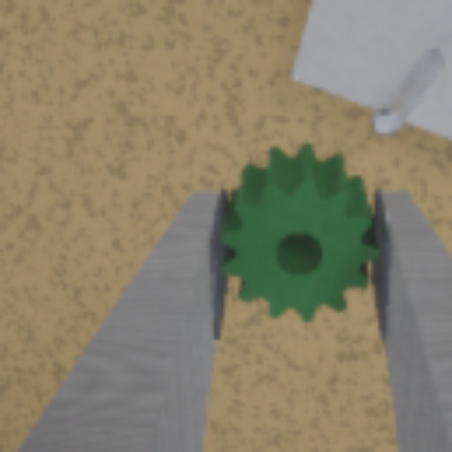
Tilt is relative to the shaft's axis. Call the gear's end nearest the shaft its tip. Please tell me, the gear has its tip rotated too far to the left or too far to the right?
Too far to the left.
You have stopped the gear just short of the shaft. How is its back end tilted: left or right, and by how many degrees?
Right, 18°
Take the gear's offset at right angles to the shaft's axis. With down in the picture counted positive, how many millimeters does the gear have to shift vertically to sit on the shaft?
2.0 mm
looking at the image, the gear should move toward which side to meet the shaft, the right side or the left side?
the right side
